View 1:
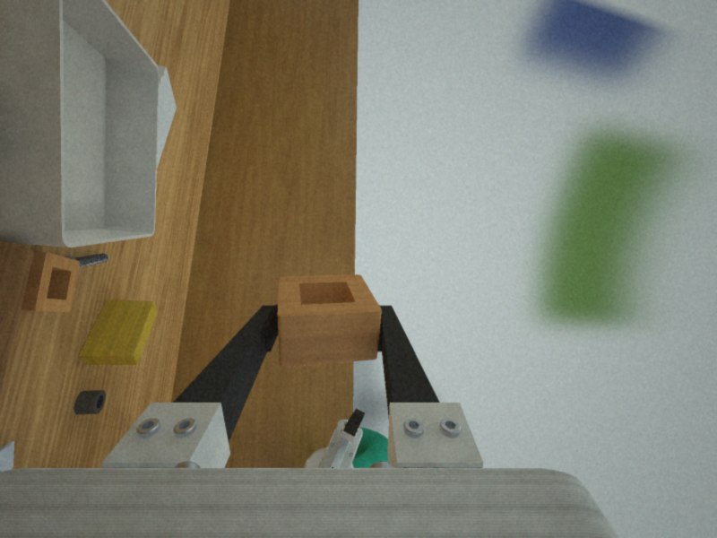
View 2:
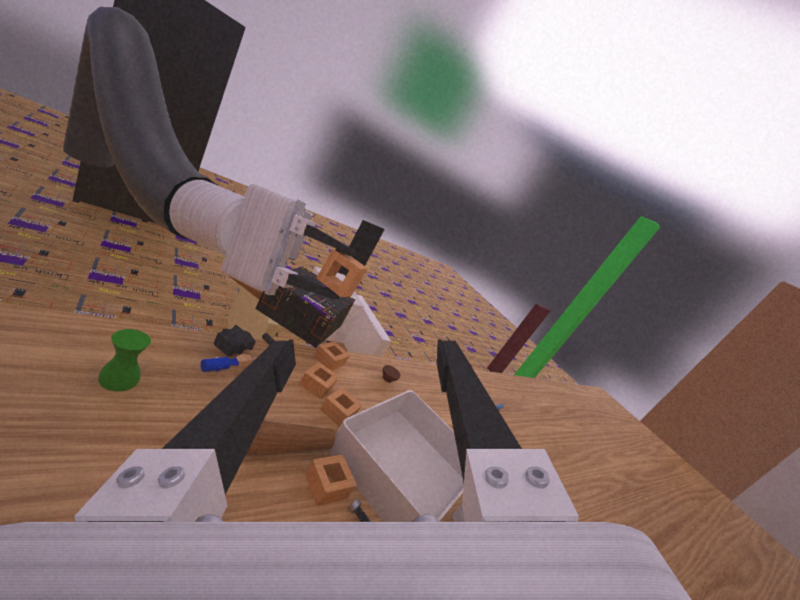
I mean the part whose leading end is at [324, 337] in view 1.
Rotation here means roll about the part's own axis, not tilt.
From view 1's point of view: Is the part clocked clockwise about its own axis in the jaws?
no

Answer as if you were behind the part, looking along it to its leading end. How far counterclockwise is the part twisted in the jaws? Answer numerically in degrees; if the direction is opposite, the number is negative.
12

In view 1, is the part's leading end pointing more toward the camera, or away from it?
away
